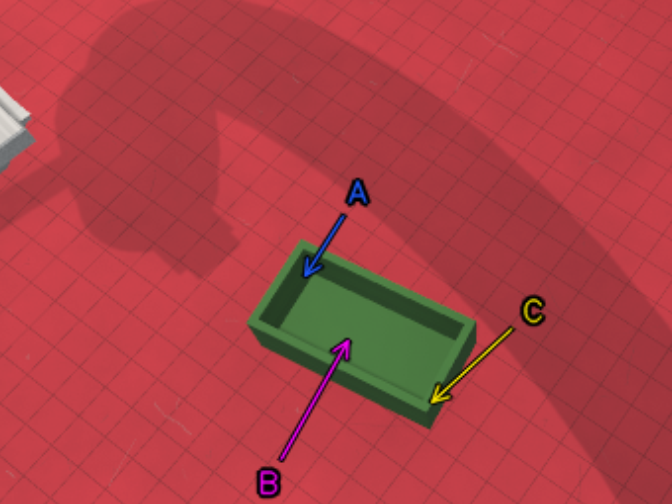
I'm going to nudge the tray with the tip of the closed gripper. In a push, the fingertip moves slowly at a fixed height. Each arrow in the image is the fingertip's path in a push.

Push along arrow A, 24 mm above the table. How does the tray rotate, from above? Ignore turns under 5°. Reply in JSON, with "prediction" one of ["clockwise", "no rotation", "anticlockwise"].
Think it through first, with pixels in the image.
The push goes from [343, 216] to [305, 275].
In the image, it goes mostly down.
The center of mass is at [365, 336]. Projected to the push's height, it's at [363, 328].
The push's line passes left of the center of mass.
Pushing down, left of the center of mass, turns it counterclockwise.
Answer: {"prediction": "anticlockwise"}
